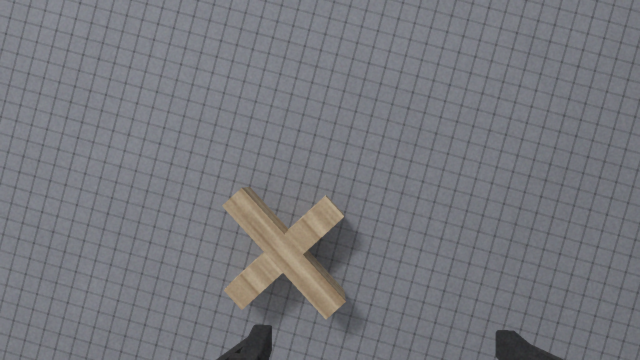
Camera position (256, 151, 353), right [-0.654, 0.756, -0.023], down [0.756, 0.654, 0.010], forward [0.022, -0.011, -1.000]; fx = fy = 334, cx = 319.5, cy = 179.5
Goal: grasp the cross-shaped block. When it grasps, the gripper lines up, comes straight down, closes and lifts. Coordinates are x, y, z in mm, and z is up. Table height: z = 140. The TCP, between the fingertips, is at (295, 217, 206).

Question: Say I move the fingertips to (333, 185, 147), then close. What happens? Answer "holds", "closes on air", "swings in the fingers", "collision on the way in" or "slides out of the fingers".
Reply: slides out of the fingers

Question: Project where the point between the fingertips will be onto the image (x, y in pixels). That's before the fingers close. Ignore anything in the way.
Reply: (287, 304)
